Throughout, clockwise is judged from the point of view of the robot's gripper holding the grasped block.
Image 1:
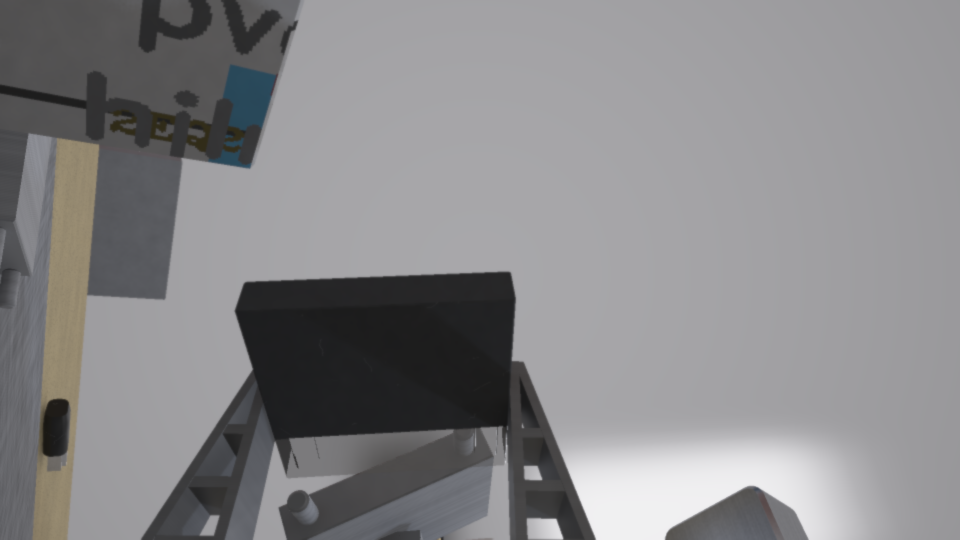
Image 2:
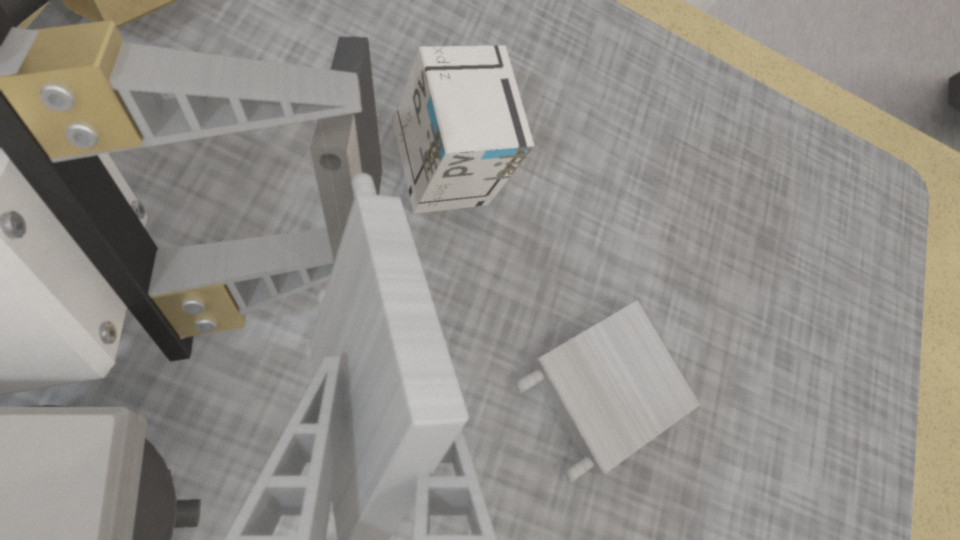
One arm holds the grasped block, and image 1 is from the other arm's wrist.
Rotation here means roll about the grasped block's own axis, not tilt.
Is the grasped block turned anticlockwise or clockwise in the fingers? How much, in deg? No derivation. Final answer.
clockwise, 20°
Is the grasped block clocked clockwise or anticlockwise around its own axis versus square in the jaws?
clockwise
